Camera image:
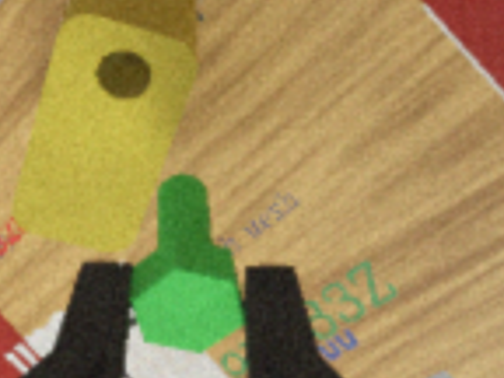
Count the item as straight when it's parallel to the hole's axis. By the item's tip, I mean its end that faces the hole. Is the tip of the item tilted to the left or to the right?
The tip is tilted to the left.
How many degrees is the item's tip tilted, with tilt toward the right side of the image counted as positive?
-2°
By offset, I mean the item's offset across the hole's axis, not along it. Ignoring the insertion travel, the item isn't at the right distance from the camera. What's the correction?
Bring it closer to the camera.
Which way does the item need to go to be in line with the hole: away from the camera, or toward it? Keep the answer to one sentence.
It needs to go toward the camera.
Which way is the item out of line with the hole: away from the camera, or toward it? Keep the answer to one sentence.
It is out of line away from the camera.
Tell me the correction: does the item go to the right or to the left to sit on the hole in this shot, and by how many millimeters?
To the left, 14.1 millimeters
